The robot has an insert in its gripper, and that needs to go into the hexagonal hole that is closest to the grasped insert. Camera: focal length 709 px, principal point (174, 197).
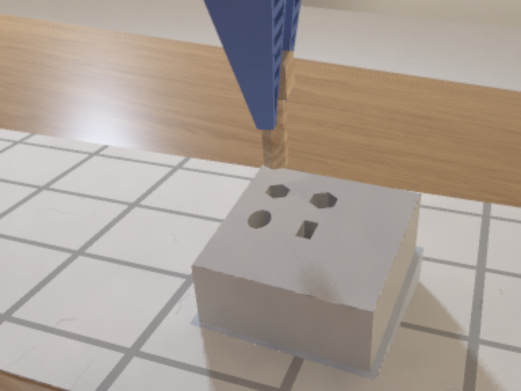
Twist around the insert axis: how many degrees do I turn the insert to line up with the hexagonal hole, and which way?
8°, clockwise
